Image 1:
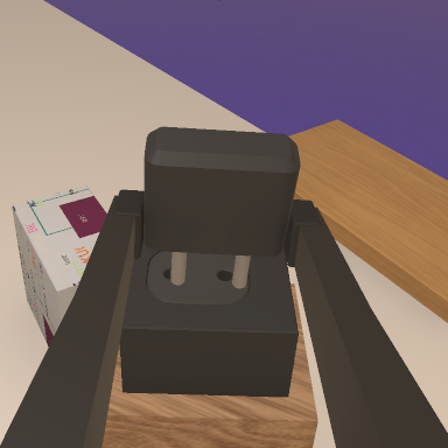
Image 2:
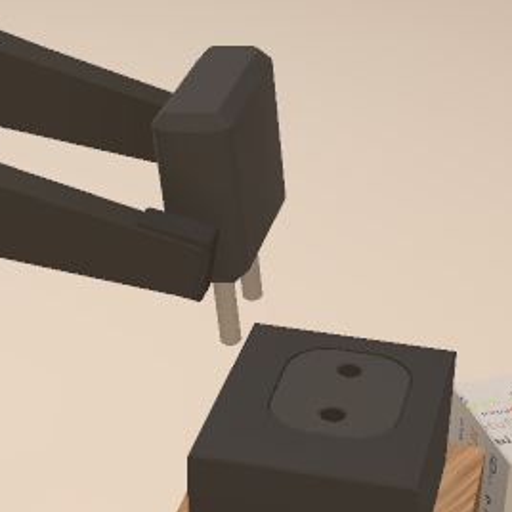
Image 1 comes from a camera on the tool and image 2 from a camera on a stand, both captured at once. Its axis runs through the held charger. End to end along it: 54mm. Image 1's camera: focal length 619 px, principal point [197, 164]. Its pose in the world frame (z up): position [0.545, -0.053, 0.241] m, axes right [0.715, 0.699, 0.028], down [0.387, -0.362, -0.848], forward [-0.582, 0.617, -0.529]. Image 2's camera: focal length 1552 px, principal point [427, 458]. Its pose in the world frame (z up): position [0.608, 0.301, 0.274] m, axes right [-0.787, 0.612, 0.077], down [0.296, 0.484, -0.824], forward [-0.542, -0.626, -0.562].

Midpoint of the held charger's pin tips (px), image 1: [208, 282]
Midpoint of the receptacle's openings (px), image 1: [198, 274]
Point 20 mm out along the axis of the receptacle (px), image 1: [199, 229]
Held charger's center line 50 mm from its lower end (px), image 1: [222, 154]
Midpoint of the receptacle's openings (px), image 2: [341, 391]
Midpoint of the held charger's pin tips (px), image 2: [242, 318]
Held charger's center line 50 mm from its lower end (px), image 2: [215, 97]
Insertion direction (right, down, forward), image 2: [-0.08, 0.82, 0.56]
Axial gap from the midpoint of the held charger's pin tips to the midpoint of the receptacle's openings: 16.5 mm
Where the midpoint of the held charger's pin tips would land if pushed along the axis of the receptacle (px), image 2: [241, 384]
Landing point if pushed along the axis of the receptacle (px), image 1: [206, 320]
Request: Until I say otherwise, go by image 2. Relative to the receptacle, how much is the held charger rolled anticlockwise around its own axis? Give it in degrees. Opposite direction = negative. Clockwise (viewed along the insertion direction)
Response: 0
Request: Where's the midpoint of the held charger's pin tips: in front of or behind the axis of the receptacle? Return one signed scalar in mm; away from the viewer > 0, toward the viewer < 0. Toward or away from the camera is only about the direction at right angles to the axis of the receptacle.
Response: 1.5
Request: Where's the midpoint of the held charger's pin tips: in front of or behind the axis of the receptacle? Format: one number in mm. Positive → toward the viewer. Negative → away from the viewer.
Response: -1.5
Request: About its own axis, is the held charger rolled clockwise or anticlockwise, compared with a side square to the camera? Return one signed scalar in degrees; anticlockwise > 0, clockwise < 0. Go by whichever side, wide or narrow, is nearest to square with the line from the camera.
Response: -18
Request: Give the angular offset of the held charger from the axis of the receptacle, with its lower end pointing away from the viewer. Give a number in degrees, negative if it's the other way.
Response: 1
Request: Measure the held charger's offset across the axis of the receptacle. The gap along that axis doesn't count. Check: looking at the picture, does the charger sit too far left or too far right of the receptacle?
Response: Too far left
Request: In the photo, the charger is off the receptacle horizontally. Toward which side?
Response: The left side
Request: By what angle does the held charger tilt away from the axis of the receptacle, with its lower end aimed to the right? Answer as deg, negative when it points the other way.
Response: 7
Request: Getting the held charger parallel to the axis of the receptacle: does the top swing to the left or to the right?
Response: Right
